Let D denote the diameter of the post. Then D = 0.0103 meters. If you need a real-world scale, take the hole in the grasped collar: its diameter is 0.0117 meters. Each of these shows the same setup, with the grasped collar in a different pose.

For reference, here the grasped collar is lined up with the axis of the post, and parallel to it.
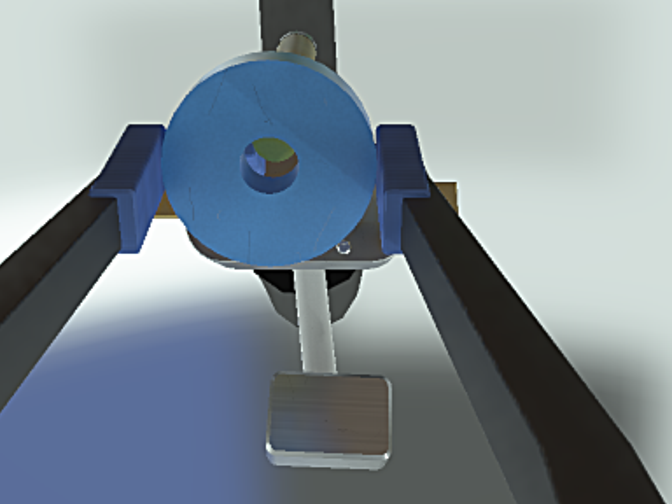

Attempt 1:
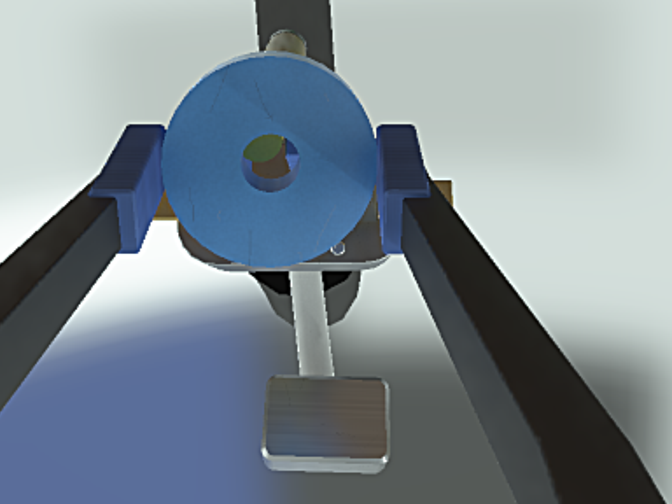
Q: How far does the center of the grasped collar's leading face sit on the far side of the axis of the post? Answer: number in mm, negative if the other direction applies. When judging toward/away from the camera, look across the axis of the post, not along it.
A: 1

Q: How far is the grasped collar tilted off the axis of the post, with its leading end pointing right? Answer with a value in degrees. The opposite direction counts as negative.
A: -2

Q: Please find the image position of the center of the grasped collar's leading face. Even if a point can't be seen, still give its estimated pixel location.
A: (271, 151)

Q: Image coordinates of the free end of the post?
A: (258, 139)

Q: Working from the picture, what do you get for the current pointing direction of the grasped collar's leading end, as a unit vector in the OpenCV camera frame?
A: [-0.06, -0.10, 0.99]

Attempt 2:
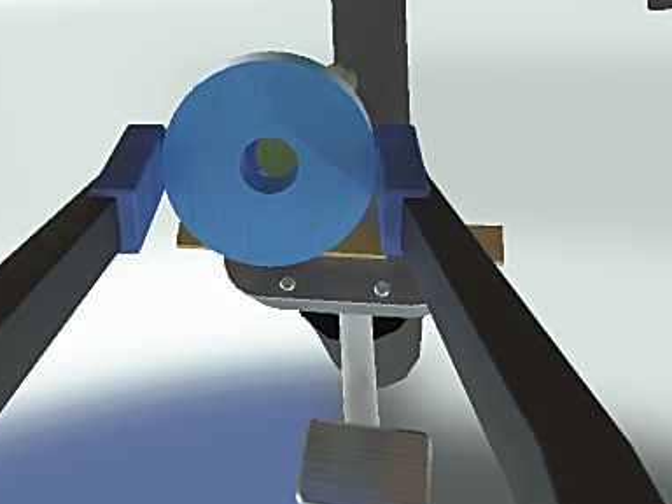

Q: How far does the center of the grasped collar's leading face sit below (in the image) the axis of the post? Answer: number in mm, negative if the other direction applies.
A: -2

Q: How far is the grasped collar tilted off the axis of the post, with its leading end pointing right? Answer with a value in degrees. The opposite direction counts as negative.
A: -7

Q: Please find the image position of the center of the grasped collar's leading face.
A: (272, 150)

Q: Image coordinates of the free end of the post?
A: (278, 154)

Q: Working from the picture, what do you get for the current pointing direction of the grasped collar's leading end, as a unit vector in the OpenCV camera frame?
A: [0.00, -0.18, 0.98]
